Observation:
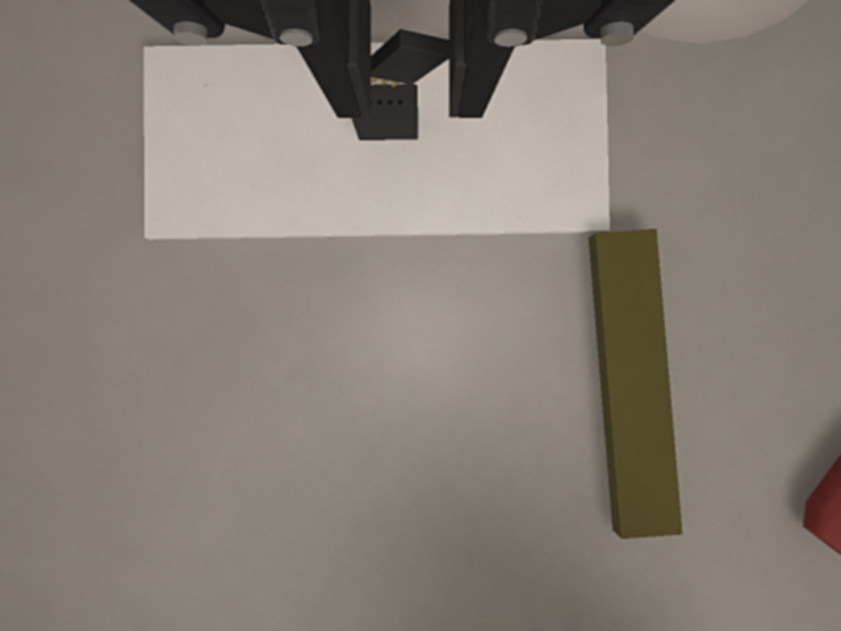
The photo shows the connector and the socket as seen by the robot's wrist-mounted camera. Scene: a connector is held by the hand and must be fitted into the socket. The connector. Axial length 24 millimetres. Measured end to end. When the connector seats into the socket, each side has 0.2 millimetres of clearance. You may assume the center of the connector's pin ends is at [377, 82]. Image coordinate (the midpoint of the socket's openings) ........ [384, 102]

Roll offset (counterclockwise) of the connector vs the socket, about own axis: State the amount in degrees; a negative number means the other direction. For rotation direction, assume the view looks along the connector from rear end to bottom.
-1

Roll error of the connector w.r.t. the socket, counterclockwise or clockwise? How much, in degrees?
Clockwise, 1°
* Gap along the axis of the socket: 1.1 cm
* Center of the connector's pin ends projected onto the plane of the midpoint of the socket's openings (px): [380, 98]

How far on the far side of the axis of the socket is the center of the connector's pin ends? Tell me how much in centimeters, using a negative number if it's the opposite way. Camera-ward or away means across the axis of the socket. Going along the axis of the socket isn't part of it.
0.1

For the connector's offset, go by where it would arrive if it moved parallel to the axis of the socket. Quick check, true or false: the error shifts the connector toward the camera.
False

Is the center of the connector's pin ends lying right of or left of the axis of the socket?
Left
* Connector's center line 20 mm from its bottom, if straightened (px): [370, 44]
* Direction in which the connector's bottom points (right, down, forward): [-0.45, 0.00, 0.89]
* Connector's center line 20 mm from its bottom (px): [416, 50]
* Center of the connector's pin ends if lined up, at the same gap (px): [381, 86]
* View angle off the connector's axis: 30°

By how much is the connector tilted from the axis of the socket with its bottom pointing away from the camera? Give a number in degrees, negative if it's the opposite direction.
6

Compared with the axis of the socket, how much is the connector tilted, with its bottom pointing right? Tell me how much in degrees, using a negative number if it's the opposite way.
-26

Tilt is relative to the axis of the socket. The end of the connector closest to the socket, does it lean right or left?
It leans left.
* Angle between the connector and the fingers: 27°
